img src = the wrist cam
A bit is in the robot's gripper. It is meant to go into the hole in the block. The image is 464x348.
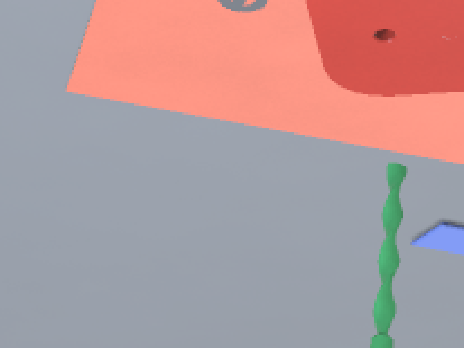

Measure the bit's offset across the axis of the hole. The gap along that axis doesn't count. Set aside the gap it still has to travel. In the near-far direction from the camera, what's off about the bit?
It's too far from the camera.
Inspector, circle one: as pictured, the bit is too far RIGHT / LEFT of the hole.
Right
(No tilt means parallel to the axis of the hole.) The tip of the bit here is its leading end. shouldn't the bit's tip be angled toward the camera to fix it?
yes
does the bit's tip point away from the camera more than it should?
yes
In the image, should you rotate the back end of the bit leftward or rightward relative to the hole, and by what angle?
Rightward, 5.7°
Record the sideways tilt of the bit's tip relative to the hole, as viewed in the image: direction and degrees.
Right, 5.7°
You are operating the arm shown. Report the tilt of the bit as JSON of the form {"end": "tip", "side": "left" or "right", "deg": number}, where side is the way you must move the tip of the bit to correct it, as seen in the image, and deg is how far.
{"end": "tip", "side": "left", "deg": 5.7}
